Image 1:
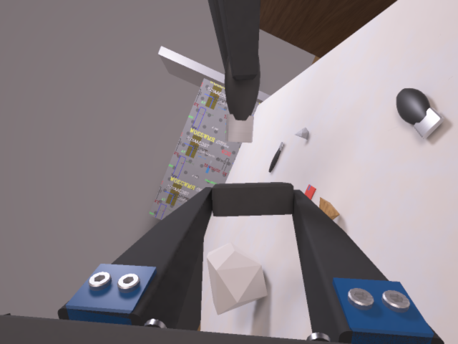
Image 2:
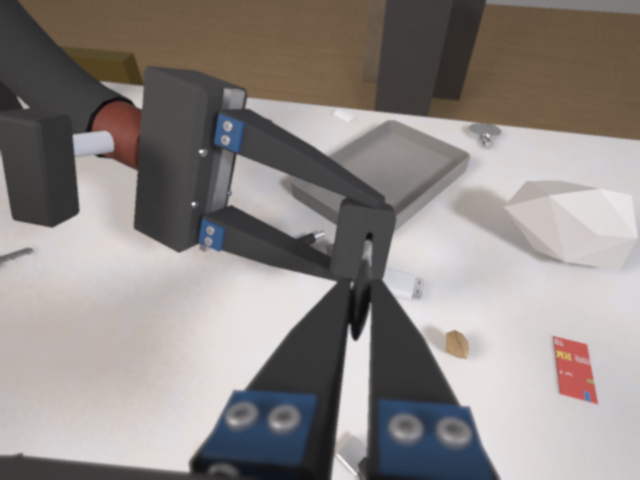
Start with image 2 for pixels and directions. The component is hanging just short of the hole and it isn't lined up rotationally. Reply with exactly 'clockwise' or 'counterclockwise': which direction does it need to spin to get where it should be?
clockwise
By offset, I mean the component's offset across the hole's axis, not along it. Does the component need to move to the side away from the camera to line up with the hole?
Yes
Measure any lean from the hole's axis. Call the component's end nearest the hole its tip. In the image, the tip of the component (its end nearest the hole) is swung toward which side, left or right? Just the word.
right
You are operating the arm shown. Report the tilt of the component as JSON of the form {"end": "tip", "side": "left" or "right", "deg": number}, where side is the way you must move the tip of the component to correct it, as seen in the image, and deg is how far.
{"end": "tip", "side": "left", "deg": 6}
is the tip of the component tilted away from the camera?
no
